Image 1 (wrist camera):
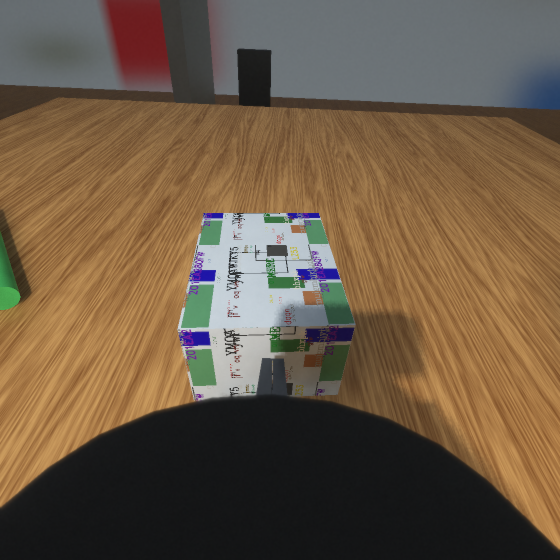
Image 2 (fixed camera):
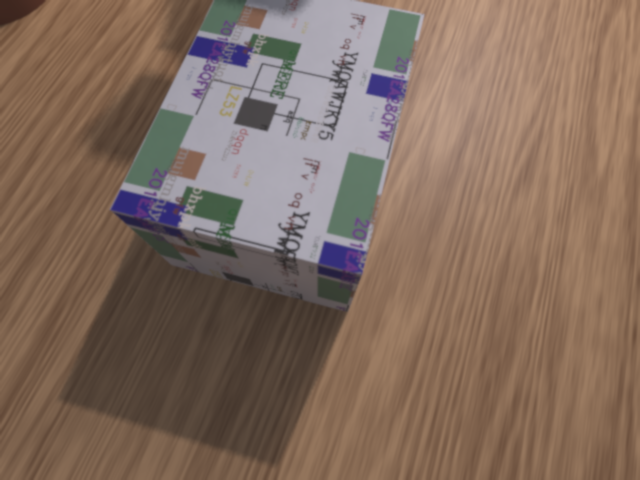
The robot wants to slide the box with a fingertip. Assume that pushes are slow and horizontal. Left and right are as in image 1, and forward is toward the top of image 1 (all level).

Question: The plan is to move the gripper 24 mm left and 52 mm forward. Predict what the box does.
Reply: It slides, and turns clockwise by about 15° (seen from above).

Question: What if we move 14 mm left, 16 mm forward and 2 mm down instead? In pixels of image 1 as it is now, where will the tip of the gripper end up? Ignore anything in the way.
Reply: (245, 353)

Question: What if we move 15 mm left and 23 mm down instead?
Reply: (242, 405)
